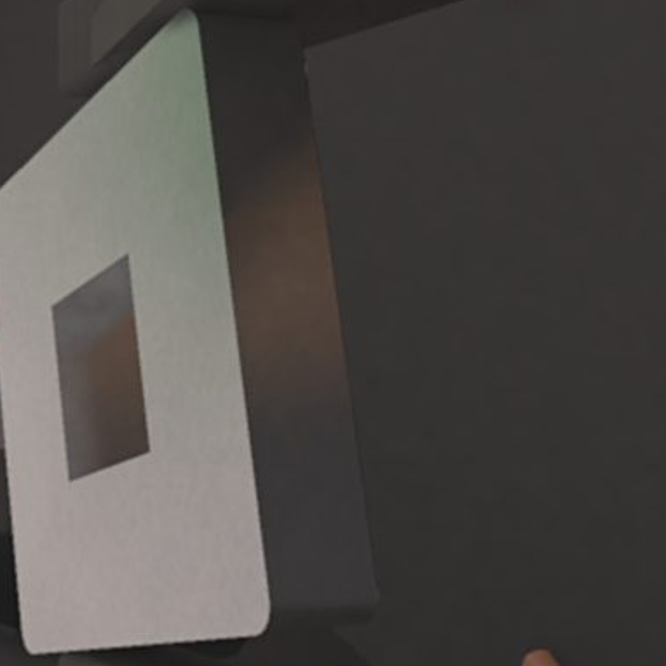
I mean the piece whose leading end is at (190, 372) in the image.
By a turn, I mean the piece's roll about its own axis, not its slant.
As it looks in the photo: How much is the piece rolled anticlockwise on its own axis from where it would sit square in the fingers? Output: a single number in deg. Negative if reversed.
12
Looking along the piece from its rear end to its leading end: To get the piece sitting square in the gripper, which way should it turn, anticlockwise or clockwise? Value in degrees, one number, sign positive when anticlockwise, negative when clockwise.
-12
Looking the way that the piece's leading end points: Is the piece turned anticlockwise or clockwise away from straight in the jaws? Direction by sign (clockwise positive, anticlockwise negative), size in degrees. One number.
-12
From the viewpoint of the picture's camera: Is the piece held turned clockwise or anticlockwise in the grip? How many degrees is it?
anticlockwise, 12°
